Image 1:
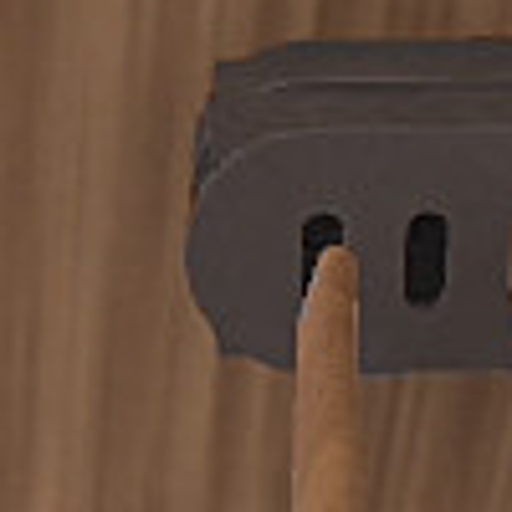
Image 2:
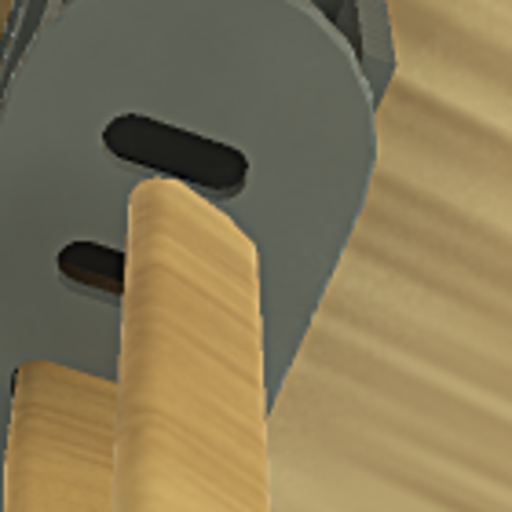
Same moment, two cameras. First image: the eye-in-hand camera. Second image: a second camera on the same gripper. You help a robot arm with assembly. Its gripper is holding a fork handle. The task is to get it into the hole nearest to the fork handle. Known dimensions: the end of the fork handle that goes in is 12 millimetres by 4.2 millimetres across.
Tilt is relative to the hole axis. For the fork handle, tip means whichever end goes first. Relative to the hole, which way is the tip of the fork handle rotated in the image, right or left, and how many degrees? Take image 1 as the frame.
Right, 2 degrees
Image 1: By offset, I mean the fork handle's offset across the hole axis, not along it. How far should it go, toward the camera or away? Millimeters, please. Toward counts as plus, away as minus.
-2 mm
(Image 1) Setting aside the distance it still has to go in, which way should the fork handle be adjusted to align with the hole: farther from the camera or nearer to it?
Farther
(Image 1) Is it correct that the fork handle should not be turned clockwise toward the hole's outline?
Yes
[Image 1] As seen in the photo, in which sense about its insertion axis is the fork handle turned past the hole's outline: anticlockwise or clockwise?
clockwise
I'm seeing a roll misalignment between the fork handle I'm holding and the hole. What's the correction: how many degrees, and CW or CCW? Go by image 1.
18° CCW
